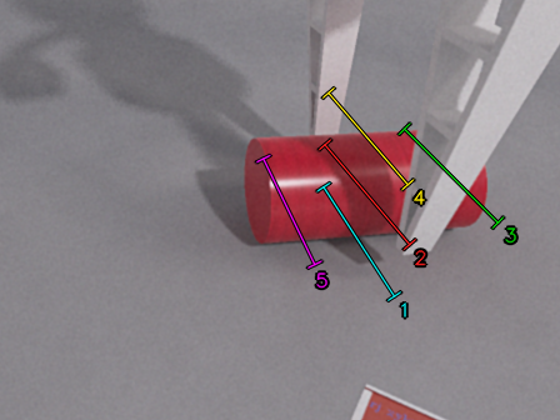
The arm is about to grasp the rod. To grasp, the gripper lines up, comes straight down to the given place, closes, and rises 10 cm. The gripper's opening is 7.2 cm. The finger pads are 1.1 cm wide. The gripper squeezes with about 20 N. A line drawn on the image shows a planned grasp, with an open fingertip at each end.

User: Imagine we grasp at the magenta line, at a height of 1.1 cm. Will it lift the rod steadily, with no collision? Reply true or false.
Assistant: true
